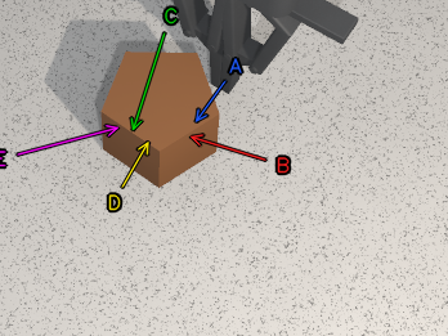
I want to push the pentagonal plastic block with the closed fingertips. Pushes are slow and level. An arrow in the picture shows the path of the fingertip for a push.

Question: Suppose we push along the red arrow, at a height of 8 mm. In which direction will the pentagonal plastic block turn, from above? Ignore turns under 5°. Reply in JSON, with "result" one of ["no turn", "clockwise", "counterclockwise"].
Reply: {"result": "no turn"}
